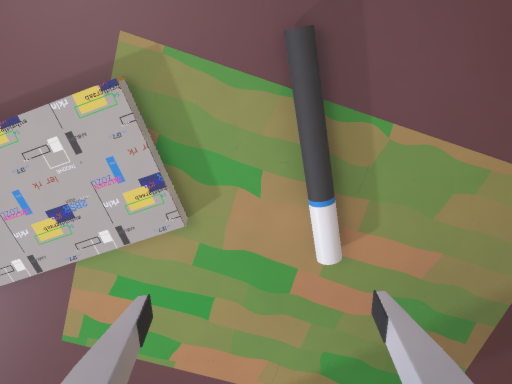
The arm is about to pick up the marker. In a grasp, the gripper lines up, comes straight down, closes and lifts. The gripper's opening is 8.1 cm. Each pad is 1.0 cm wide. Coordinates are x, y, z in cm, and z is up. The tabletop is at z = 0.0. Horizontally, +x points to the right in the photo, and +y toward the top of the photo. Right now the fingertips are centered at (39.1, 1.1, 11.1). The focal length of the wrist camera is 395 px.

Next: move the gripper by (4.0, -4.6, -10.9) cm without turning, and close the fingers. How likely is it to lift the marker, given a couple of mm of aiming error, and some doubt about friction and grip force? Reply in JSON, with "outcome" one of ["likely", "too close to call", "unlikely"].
{"outcome": "too close to call"}

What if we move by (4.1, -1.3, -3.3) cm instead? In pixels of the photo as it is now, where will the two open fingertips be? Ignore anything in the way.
(260, 283) and (438, 280)

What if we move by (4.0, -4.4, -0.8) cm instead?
(259, 380) and (450, 376)

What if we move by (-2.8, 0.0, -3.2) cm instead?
(106, 260) and (289, 256)

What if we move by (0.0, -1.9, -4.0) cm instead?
(176, 286) and (345, 283)

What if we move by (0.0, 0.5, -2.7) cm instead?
(166, 257) and (356, 253)

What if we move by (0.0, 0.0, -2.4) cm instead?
(165, 270) and (356, 266)

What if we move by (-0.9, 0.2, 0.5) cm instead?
(120, 309) and (350, 304)
